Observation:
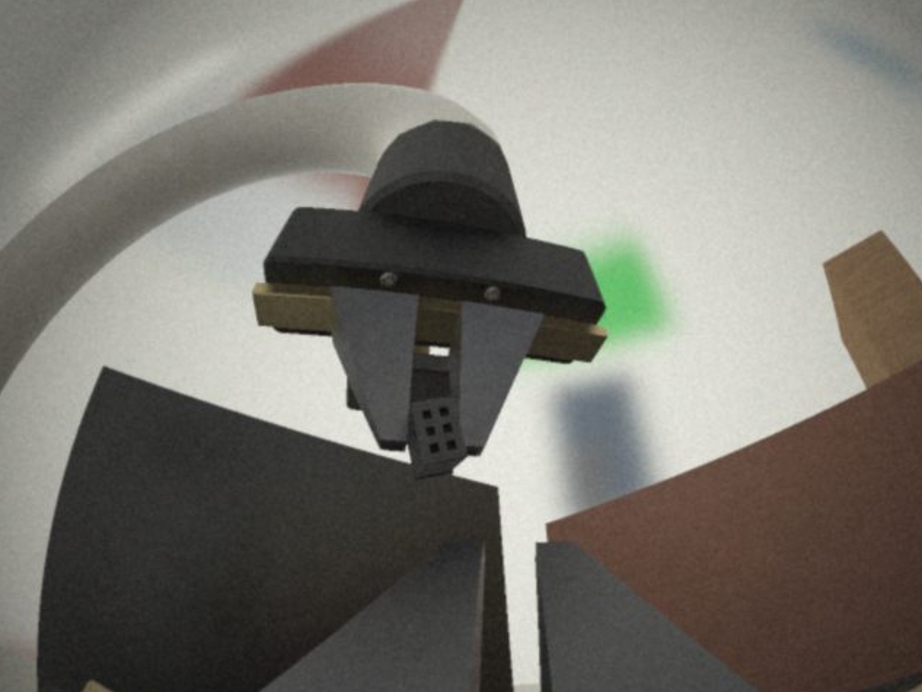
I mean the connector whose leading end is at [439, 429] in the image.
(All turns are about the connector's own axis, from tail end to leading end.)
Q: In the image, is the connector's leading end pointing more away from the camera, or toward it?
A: Toward
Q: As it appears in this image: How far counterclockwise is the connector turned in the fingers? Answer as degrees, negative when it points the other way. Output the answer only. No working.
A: 15
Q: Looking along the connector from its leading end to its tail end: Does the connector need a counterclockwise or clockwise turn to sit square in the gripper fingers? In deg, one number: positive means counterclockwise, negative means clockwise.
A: -15
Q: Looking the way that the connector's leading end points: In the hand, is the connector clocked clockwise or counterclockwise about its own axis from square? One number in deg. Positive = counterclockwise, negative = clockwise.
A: -15
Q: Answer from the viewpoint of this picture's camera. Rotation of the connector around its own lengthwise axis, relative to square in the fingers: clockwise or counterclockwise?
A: Counterclockwise
